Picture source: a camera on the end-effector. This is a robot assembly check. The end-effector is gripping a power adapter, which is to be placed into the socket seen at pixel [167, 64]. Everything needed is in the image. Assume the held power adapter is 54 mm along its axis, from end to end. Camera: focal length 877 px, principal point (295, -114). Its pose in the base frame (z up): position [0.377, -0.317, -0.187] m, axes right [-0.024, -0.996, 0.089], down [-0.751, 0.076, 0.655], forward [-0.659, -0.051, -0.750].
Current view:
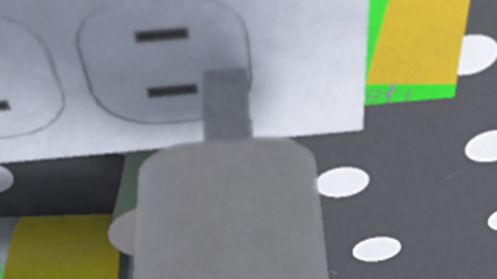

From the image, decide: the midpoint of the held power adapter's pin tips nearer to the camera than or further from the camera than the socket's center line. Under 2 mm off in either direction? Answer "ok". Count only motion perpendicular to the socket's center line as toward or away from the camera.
Further

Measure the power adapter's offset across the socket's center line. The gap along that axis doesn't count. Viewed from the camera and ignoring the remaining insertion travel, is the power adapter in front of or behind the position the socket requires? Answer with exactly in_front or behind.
behind

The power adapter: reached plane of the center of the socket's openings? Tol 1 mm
Yes
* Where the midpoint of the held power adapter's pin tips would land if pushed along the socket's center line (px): (228, 96)
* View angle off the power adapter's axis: 55°
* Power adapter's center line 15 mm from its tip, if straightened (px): (232, 189)

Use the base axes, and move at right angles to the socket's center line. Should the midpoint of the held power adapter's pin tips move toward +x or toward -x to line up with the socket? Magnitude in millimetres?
+x, 8.8 mm
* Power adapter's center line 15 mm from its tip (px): (231, 190)

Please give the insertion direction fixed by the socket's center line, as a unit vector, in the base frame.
[0.00, 0.00, -1.00]
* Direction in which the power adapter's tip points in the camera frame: [-0.08, -0.66, 0.75]

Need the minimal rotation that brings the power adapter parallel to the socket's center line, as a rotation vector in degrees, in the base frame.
[0, 0, 0]
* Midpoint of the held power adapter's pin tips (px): (228, 97)
